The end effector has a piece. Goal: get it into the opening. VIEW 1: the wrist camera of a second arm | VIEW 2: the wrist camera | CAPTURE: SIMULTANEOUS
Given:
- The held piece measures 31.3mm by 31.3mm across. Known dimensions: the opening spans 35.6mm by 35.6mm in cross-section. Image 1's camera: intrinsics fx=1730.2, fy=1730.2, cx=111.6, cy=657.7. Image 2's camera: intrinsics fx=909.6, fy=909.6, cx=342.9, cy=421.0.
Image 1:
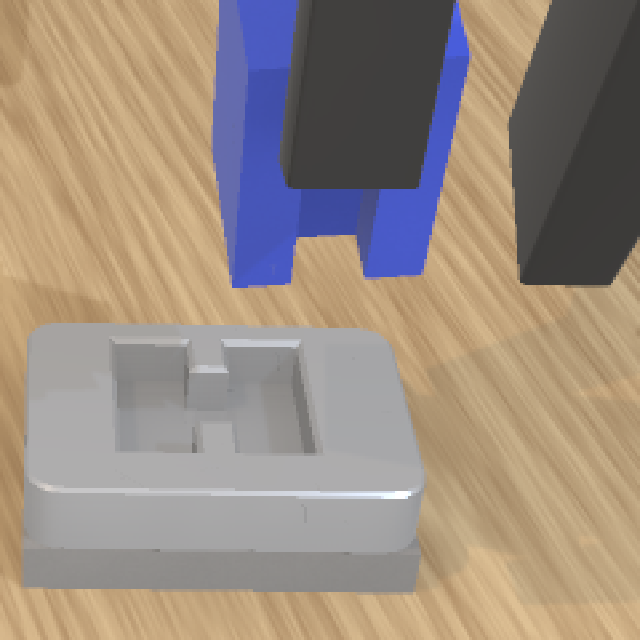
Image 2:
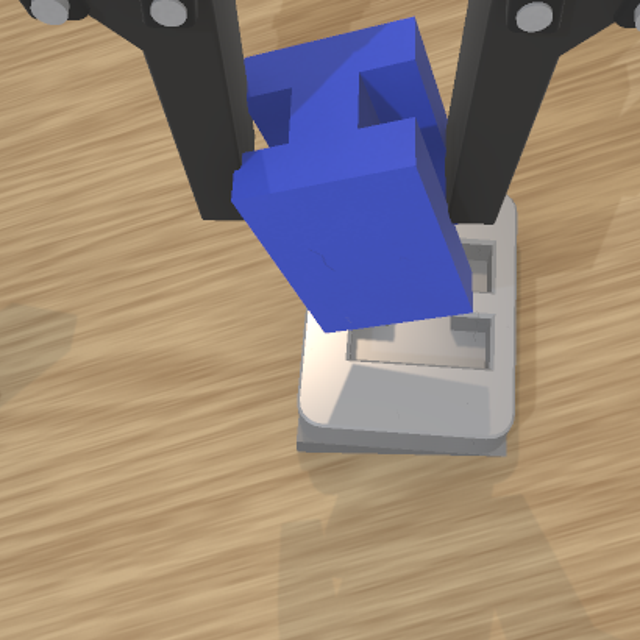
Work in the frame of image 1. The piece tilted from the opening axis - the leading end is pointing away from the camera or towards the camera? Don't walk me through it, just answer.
Away

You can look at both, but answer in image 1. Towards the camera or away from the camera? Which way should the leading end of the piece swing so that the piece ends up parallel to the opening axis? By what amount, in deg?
Towards, 19 deg

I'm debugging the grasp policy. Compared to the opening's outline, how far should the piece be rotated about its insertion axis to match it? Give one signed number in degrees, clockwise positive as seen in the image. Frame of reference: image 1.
3°

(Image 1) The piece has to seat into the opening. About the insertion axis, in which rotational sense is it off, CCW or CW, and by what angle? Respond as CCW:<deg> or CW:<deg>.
CCW:3

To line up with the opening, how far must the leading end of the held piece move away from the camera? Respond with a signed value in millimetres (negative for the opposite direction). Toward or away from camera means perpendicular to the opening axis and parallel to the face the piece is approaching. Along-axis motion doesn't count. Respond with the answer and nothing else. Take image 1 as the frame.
6.5

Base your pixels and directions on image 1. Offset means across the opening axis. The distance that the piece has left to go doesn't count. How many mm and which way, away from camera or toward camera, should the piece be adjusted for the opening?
6.5 mm away from the camera.
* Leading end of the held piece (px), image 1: (314, 208)
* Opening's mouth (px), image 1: (212, 393)
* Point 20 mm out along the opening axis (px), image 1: (221, 300)
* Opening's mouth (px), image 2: (422, 299)
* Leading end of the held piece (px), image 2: (397, 258)
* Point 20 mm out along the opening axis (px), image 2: (430, 260)
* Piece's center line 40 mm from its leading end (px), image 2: (336, 132)
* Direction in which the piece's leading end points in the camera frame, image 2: [0.32, 0.39, 0.87]
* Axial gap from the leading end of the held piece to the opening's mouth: 43.2 mm
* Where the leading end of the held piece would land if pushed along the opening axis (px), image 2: (387, 342)
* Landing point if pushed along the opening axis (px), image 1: (286, 421)
